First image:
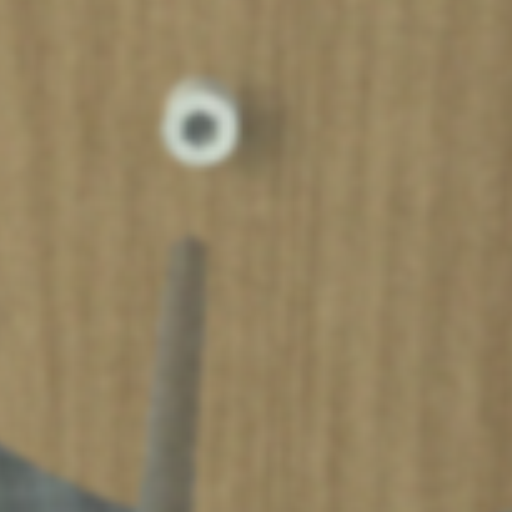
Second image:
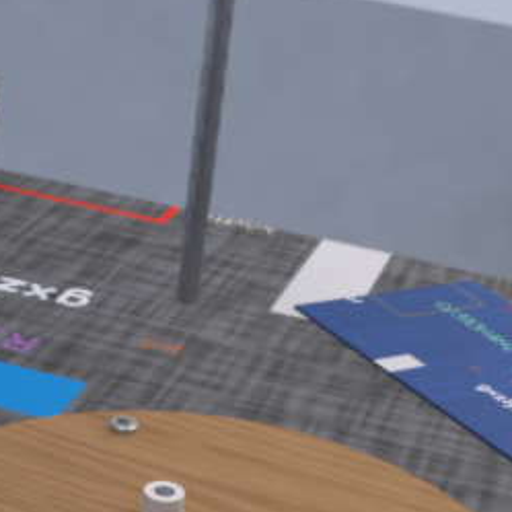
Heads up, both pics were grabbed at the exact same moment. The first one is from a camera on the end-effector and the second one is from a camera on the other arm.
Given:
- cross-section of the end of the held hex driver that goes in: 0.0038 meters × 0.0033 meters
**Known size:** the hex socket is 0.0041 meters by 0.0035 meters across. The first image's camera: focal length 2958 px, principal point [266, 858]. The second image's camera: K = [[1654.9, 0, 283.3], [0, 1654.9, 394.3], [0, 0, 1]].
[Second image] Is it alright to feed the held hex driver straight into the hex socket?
Yes. It's lined up and straight, so slide it straight in.
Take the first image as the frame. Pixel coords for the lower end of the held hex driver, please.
[188, 253]
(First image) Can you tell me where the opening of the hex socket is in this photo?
[199, 129]
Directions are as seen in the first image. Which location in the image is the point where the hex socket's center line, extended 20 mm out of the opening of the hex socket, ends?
[193, 196]
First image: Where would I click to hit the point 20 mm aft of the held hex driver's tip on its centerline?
[181, 338]
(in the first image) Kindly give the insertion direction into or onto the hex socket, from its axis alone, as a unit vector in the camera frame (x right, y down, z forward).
[0.01, -0.51, 0.86]
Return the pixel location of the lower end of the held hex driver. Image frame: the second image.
[186, 301]
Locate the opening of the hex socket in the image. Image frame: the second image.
[164, 491]
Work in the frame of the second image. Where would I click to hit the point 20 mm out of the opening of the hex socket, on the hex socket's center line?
[176, 385]
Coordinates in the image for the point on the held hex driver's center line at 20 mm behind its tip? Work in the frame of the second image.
[200, 183]
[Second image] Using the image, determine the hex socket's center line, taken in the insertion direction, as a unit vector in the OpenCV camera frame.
[-0.13, 0.89, 0.43]
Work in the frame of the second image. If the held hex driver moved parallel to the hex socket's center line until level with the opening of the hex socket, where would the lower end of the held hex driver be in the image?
[164, 491]
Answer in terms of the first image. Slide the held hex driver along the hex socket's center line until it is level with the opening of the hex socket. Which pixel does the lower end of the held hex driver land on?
[199, 129]
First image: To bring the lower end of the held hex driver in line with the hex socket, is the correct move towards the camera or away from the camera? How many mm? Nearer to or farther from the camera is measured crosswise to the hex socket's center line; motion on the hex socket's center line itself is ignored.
0.0 mm
